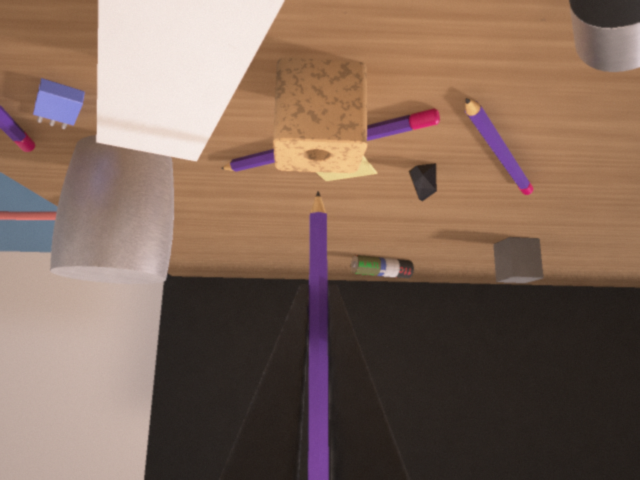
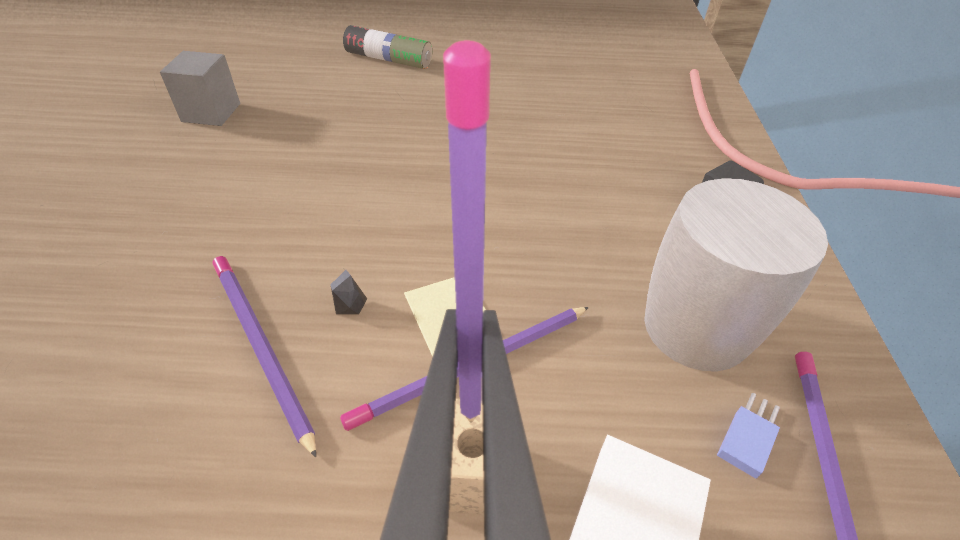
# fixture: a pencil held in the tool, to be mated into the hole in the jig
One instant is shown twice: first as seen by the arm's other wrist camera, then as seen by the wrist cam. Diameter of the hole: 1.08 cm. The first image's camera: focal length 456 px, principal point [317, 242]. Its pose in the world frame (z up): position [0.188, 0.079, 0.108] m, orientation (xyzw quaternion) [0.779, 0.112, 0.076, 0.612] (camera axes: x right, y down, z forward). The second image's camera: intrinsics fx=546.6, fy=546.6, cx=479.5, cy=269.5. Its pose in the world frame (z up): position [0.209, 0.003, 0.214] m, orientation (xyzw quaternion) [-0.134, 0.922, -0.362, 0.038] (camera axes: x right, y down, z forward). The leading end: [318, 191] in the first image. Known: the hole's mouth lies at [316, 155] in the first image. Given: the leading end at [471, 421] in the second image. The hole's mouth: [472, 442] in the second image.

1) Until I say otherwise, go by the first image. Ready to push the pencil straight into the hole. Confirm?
Yes. It's lined up and straight, so guide it straight in.
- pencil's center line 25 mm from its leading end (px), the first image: [318, 255]
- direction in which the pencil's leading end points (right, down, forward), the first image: [0.00, -0.96, 0.27]
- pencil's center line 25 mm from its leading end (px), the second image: [470, 383]
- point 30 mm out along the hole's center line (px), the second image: [474, 399]
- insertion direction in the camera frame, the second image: [-0.03, 0.68, 0.73]
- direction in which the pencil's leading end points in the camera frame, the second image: [-0.01, 0.66, 0.75]
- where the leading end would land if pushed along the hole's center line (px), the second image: [470, 441]
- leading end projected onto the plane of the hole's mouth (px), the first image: [318, 156]
